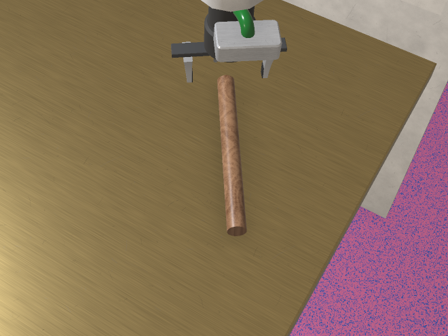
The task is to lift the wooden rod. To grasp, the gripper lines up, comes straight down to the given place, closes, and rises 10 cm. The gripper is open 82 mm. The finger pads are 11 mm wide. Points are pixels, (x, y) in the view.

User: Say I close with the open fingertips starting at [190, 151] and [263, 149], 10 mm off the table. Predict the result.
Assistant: It's held firmly, and lifts cleanly.
